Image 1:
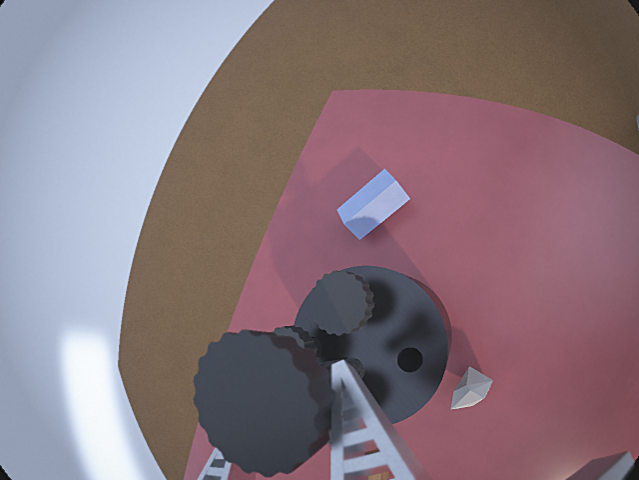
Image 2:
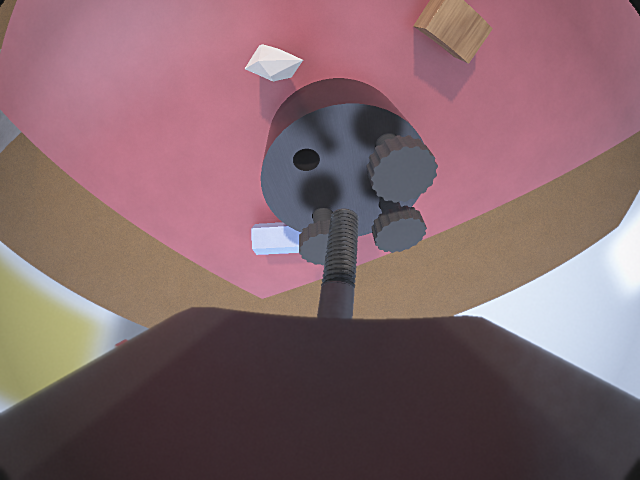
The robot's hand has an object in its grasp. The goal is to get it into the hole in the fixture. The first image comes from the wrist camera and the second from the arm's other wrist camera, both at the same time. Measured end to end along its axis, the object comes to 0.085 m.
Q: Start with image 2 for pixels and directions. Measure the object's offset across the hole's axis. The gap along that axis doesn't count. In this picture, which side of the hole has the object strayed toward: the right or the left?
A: It has strayed toward the right.
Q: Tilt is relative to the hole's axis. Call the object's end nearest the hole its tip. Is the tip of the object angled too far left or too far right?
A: Too far right
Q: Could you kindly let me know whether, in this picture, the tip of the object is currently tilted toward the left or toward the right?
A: The tip is tilted toward the right.
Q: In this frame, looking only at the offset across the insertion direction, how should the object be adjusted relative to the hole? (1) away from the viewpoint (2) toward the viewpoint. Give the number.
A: 2
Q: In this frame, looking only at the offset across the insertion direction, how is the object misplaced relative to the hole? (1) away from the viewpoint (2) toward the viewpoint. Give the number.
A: 1
